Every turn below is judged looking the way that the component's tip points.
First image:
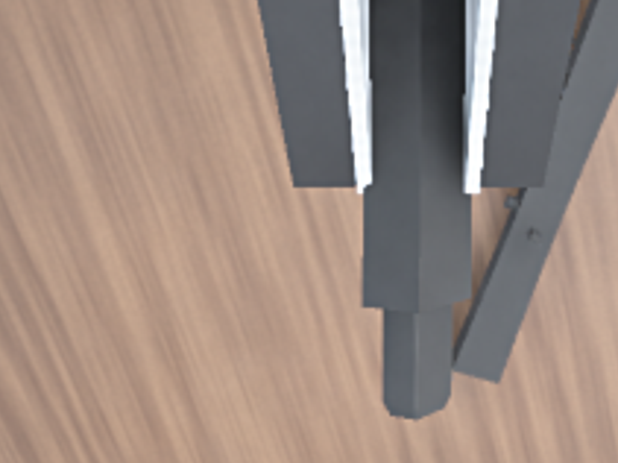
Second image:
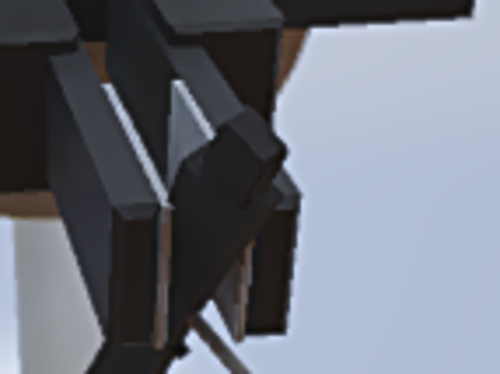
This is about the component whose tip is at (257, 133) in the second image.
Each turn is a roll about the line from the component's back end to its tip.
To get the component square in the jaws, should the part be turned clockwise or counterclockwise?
Counterclockwise

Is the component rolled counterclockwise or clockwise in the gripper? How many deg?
31° clockwise
